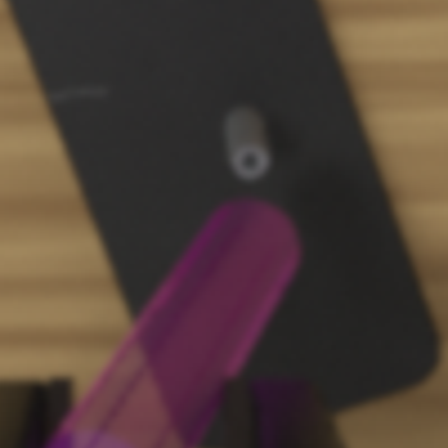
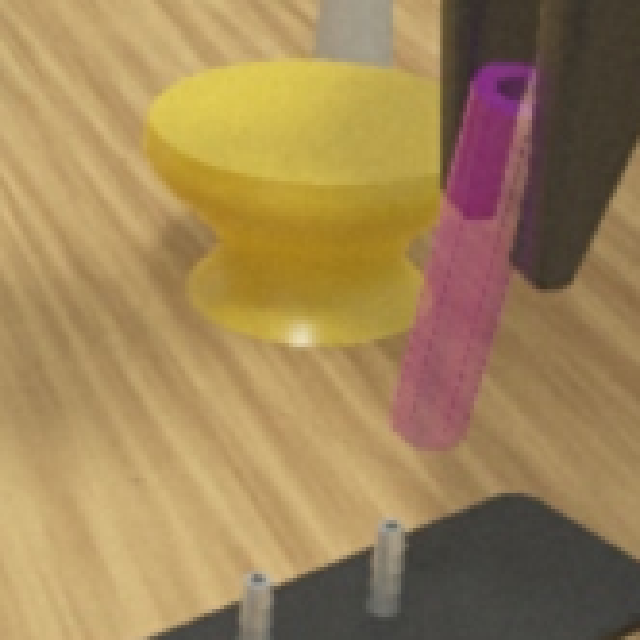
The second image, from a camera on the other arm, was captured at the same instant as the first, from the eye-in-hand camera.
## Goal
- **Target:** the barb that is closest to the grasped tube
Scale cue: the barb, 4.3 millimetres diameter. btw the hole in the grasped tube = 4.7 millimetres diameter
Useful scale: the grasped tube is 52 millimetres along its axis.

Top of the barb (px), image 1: (250, 162)
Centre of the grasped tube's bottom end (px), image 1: (252, 244)
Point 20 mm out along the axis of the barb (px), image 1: (261, 230)
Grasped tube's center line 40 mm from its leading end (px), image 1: (140, 421)
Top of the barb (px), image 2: (391, 526)
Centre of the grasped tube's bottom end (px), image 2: (428, 425)
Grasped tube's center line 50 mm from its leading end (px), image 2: (514, 102)
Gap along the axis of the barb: 0.015 m
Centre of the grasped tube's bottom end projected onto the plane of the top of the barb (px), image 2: (417, 524)
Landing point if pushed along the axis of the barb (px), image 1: (245, 193)
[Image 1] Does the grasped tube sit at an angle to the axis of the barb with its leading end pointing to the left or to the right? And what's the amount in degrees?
Right, 16°
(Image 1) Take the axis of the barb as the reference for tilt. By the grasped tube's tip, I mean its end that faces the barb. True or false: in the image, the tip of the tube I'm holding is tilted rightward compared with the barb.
True
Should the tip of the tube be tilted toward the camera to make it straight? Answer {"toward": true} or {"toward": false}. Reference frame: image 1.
{"toward": true}
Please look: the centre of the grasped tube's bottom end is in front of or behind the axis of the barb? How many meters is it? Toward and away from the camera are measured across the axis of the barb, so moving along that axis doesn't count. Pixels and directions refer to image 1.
Behind, 0.003 m
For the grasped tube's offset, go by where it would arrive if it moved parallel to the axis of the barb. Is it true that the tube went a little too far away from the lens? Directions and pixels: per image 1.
Yes
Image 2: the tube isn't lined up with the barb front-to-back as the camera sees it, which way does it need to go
forward, toward the camera
